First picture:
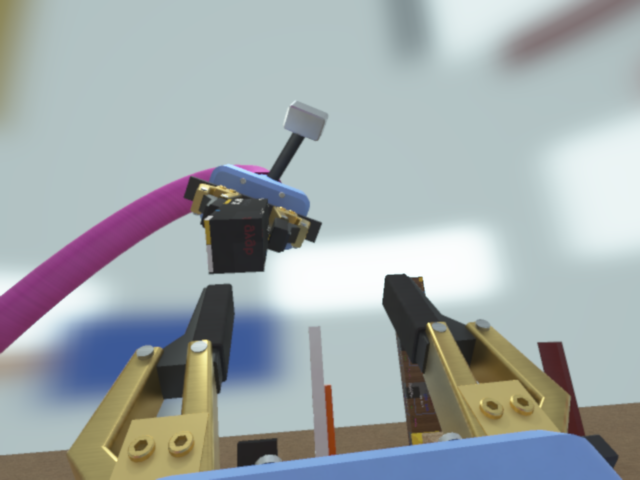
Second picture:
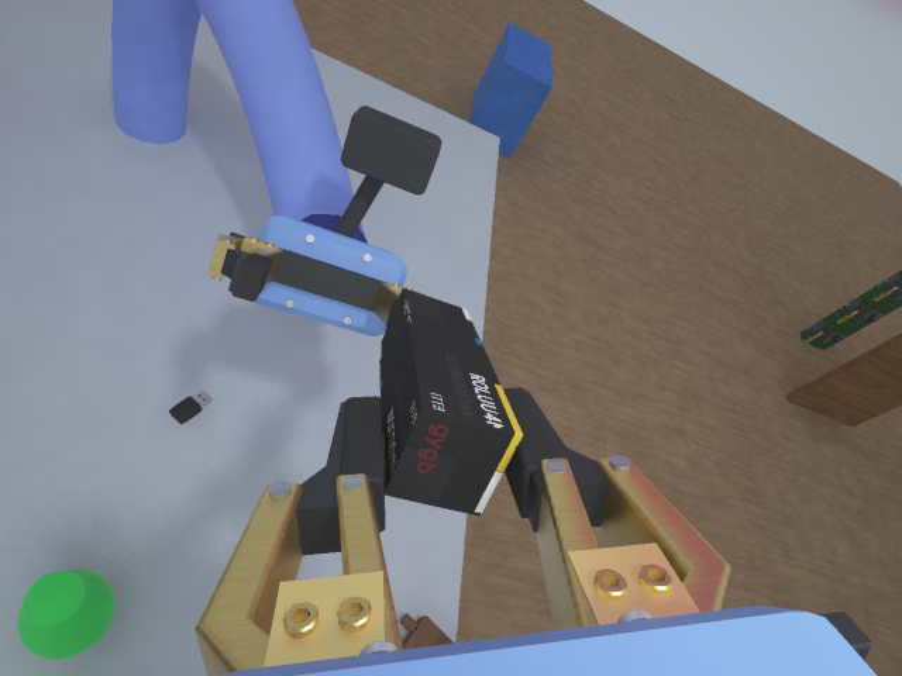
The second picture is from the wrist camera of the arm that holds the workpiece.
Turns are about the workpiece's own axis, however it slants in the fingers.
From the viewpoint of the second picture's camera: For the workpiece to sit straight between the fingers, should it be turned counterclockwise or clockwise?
counterclockwise
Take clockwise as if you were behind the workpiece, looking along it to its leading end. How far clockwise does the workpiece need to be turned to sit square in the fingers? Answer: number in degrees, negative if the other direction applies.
-21.6
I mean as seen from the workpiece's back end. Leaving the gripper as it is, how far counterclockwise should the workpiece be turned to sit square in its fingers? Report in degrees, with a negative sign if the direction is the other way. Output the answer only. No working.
21.6
